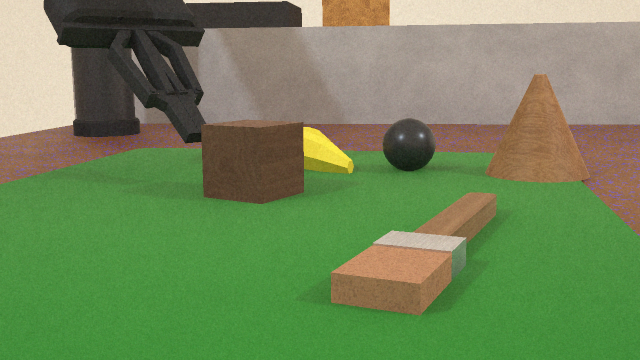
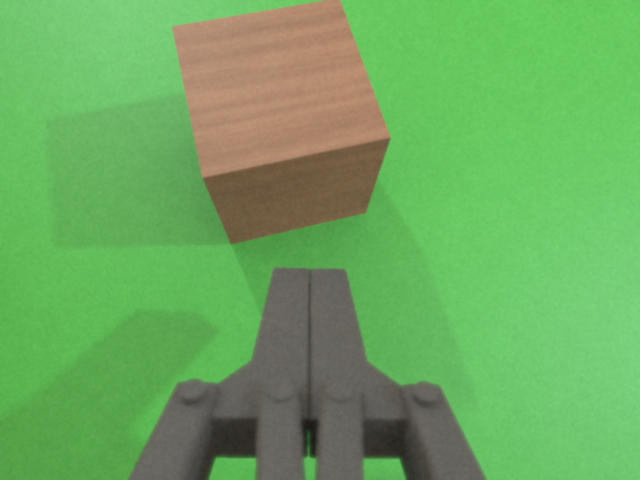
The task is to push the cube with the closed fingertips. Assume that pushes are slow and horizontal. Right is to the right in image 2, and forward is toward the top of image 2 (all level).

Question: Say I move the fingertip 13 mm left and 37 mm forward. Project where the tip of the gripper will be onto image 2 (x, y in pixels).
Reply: (266, 160)

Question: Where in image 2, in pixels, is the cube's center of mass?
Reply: (280, 131)

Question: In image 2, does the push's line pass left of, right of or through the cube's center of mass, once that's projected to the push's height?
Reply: Left of it

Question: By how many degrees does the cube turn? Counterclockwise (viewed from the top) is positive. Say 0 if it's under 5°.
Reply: -14
